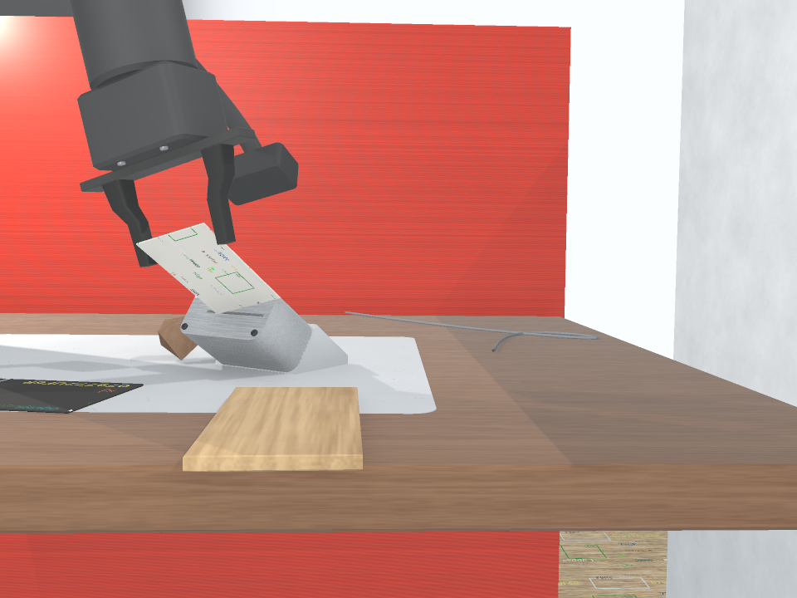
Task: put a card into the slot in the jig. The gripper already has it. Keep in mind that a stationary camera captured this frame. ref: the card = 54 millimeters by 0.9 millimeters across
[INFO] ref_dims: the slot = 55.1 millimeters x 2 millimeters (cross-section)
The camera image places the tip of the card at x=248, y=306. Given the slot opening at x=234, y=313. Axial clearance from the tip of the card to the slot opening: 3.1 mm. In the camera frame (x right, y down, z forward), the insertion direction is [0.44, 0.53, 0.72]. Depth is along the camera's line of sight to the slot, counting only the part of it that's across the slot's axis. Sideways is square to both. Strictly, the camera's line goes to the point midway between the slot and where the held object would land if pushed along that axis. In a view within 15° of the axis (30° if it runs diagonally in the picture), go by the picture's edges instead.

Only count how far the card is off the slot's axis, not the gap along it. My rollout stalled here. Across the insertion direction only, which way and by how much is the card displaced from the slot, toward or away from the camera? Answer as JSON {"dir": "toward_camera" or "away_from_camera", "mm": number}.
{"dir": "toward_camera", "mm": 9.5}

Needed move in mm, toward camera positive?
-9.5 mm

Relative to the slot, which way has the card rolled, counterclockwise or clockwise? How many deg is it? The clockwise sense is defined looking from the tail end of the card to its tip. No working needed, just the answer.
counterclockwise, 17°
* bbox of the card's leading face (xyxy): [218, 297, 278, 313]
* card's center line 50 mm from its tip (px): x=204, y=265
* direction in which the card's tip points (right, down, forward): [0.44, 0.53, 0.72]
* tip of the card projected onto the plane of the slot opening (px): x=250, y=308
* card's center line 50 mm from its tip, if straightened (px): x=204, y=265
